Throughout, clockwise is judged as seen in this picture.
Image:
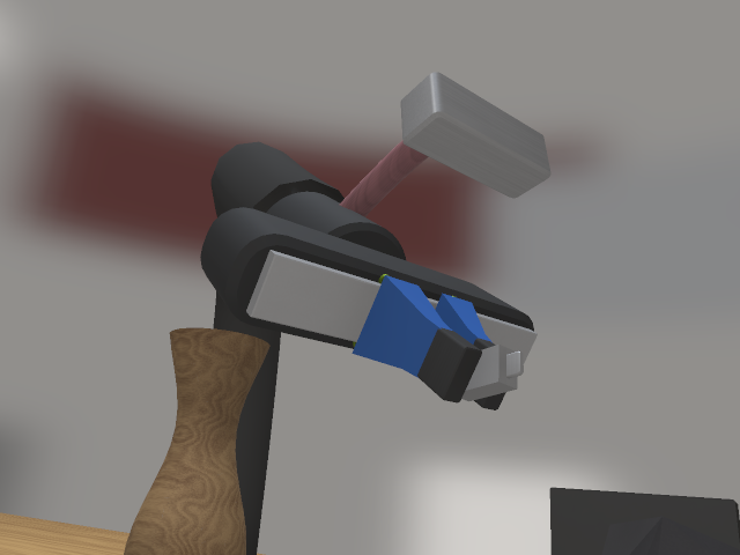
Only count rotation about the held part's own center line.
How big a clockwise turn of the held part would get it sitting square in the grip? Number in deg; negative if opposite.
-7
